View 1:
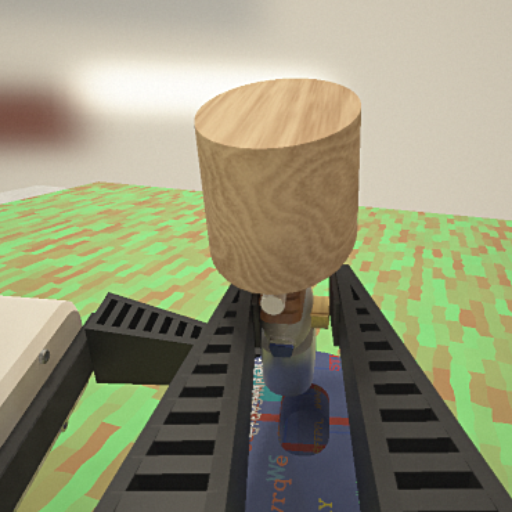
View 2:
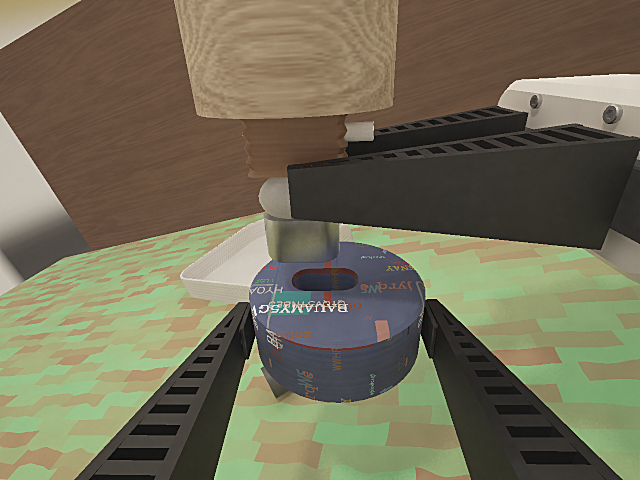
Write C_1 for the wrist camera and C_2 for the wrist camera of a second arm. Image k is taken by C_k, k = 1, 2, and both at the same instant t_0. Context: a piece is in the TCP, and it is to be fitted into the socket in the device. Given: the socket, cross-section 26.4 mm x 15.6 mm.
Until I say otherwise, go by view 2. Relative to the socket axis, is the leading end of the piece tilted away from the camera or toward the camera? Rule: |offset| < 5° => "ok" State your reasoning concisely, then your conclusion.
Leading end at (304, 252)
50 mm back along its center line: (293, 106)
If it were straight, that would be at (293, 106)
The difference has a component of 0.4 px away from the camera
At about 0.47 px/mm, that's 0.4 / 0.47 = 0.9 mm
Its rear end leans asin(0.9 / 50) = 1° that way, so its leading end points toward the camera
Final answer: ok
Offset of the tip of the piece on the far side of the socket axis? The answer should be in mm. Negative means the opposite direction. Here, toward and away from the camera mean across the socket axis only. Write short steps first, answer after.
View 2: leading end at (304, 252), socket at (324, 278)
View 1: leading end at (290, 364), socket at (304, 416)
Let g be the gap along the axis, d the offset away from view 2's camera, and s the offset to the right in view 2
s ≈ -7.3 mm
In view 2 it looks 9.8 mm out along the axis: 0.82 g + 0.57 d + 0.02 s = 9.8
In view 1 it looks -3.5 mm across the axis (right is positive): 1.0 d - 0.02 s = -3.5
Solving: g = 14.7 mm, d = -3.6 mm
Final answer: -3.6
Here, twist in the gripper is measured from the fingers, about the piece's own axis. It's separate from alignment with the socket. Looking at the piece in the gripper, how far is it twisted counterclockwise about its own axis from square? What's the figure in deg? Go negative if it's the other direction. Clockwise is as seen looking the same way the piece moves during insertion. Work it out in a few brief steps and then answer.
Across its leading end, its midline runs from (271, 252) to (338, 252)
Square in the fingers, that would run from (270, 255) to (337, 250)
So it's rolled about 8° clockwise
Final answer: -8
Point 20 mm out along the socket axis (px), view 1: (302, 369)
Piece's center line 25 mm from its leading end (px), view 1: (287, 299)
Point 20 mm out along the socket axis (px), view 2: (323, 234)
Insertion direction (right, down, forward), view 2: [0.05, 0.87, 0.49]
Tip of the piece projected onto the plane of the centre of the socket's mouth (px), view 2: (306, 285)
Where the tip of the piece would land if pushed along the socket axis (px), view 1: (292, 397)
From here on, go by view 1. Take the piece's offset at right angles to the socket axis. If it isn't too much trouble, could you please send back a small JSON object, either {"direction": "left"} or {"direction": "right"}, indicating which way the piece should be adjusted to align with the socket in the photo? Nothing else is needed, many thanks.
{"direction": "right"}
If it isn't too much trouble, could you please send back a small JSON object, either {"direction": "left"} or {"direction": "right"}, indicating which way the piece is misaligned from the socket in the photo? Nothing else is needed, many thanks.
{"direction": "left"}
